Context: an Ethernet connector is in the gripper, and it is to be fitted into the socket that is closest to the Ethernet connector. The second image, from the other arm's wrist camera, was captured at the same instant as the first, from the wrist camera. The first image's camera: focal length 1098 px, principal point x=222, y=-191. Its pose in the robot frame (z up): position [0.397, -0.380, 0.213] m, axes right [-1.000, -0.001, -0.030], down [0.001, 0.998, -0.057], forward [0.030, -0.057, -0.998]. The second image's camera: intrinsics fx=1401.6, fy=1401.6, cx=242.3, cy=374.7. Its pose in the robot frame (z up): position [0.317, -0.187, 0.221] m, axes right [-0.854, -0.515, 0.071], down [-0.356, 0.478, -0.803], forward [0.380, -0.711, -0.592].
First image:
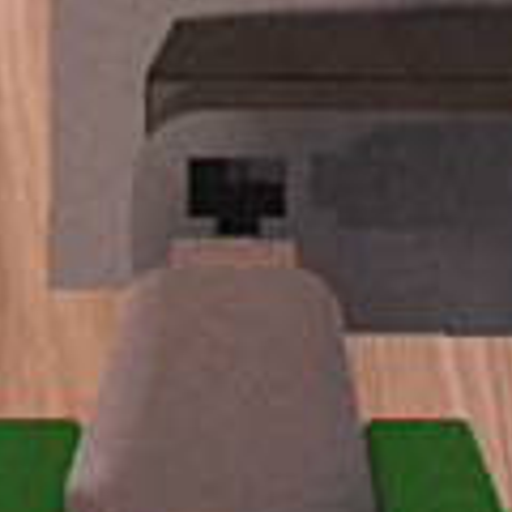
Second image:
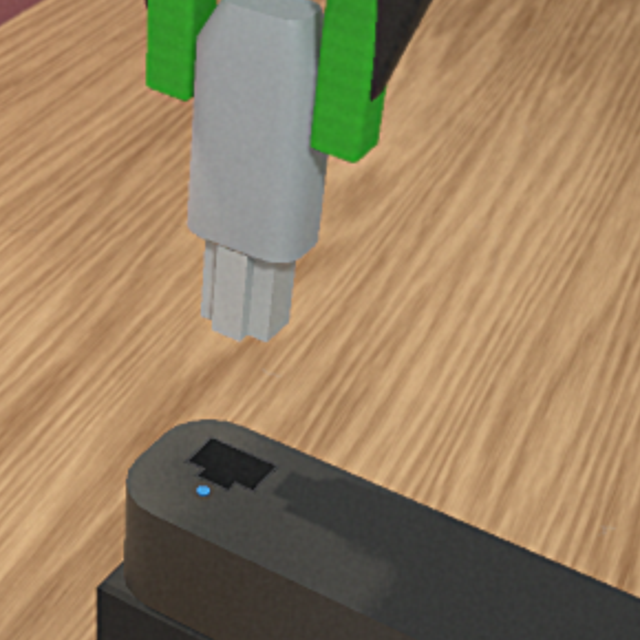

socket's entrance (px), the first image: x=237, y=187
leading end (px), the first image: x=234, y=273
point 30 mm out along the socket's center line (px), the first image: x=232, y=276
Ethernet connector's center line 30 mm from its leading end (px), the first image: x=225, y=426
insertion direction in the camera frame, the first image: [0.03, 0.06, 1.00]
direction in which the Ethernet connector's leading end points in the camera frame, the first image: [0.03, 0.06, 1.00]
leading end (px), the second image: x=244, y=320
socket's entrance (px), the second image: x=231, y=463
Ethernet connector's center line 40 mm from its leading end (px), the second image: x=266, y=72
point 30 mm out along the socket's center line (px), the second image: x=245, y=310
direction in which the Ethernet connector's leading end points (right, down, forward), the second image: [-0.07, 0.80, 0.59]
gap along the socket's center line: 28.4 mm
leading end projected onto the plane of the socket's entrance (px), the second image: x=232, y=464
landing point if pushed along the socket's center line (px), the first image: x=238, y=189

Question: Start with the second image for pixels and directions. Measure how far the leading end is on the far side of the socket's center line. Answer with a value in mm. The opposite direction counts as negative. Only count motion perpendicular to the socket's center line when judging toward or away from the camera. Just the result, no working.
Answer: -0.3

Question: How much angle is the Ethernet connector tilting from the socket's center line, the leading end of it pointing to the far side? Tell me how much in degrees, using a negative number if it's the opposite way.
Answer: 0
